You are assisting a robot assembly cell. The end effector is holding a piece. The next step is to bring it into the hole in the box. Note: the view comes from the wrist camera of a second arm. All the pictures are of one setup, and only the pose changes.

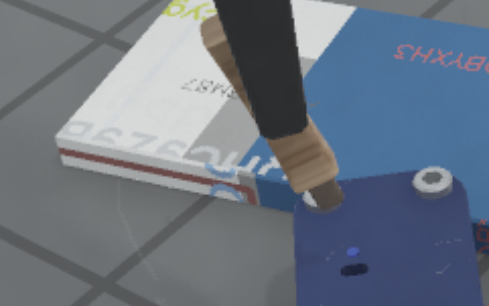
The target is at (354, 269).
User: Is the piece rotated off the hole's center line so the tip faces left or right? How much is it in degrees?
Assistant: Right, 16.0 deg
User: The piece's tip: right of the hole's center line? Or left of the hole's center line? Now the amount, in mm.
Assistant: Left, 1.7 mm
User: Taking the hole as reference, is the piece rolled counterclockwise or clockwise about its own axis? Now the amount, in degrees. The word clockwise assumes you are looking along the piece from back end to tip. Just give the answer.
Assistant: Counterclockwise, 7.7 deg
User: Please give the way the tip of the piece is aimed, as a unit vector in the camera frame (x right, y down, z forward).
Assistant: [0.38, 0.57, 0.73]

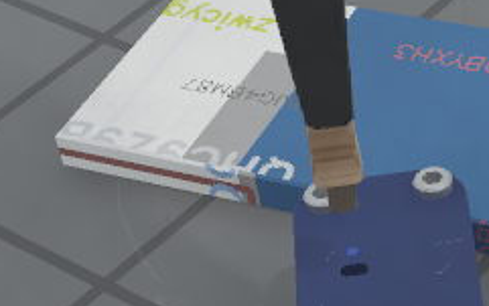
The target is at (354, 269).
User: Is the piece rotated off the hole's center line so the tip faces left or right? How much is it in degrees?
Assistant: 0.0 deg
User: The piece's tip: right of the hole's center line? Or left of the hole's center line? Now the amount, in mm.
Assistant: 0.0 mm
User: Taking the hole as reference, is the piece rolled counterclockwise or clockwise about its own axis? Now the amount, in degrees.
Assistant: 0.0 deg
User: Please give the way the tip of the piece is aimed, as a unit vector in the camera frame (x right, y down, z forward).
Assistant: [0.12, 0.67, 0.73]

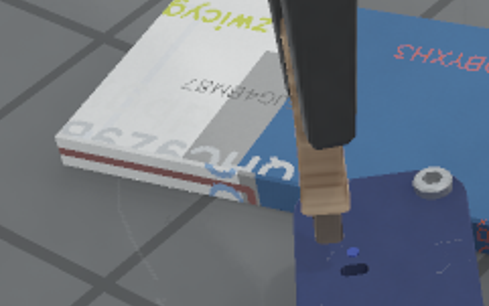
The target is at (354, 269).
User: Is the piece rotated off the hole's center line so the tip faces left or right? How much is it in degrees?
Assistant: Left, 3.6 deg
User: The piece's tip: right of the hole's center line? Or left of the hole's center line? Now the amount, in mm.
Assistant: Left, 3.1 mm
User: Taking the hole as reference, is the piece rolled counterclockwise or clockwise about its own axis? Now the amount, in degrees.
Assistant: Clockwise, 0.8 deg
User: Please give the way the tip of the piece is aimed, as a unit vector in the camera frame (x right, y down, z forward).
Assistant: [0.07, 0.76, 0.65]

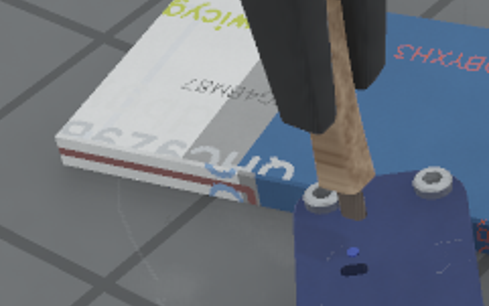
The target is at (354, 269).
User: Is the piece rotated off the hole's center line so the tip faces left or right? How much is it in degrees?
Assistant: Right, 2.1 deg
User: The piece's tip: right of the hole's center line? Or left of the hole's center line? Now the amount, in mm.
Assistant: Right, 1.5 mm
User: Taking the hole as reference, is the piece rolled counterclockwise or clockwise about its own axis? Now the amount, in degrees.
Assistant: Clockwise, 37.0 deg
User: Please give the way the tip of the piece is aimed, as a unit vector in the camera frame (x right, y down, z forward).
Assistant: [0.16, 0.72, 0.68]

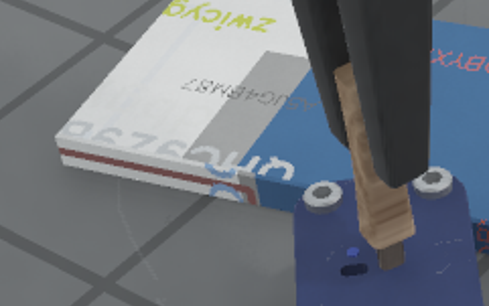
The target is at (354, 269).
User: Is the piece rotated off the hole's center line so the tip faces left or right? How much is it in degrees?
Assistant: Left, 0.1 deg
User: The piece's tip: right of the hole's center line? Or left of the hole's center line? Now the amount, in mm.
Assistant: Right, 6.3 mm
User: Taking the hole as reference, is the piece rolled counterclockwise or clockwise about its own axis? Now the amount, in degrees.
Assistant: Counterclockwise, 24.3 deg
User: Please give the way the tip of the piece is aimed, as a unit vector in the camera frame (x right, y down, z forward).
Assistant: [0.11, 0.67, 0.73]

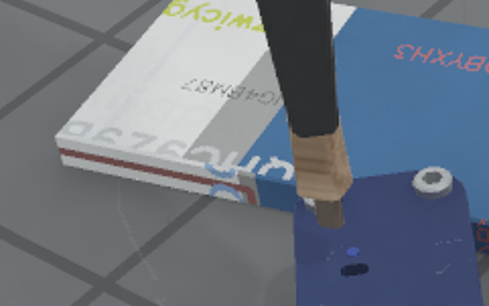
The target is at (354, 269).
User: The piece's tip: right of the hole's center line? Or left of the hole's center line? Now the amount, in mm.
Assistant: Left, 2.4 mm
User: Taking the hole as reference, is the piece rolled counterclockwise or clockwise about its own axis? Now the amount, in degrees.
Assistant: Clockwise, 25.5 deg
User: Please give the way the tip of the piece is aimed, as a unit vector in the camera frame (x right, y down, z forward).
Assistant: [0.12, 0.74, 0.66]

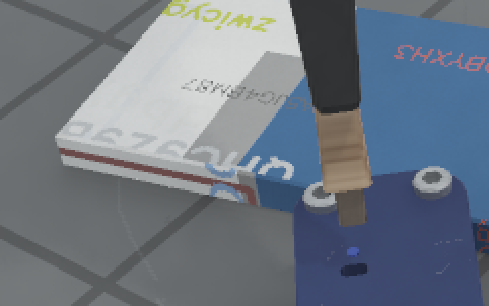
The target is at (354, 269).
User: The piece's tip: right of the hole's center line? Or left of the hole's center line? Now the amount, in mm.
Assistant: Right, 1.1 mm
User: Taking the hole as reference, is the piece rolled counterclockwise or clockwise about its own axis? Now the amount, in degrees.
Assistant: Counterclockwise, 0.3 deg
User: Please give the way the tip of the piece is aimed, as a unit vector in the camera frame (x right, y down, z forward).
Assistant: [0.12, 0.84, 0.52]

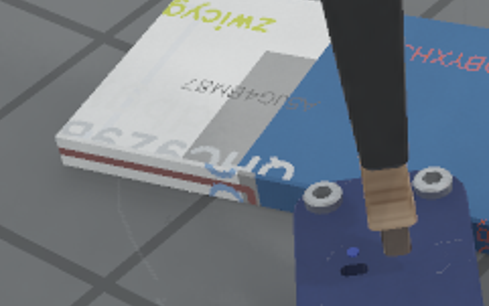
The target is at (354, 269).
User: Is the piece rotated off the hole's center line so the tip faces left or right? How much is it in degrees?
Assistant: Right, 1.1 deg
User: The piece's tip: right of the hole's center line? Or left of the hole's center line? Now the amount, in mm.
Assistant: Right, 7.5 mm
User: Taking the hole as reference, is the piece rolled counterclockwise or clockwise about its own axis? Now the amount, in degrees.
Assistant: 0.0 deg
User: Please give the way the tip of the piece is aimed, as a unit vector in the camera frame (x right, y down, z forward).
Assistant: [0.14, 0.72, 0.67]
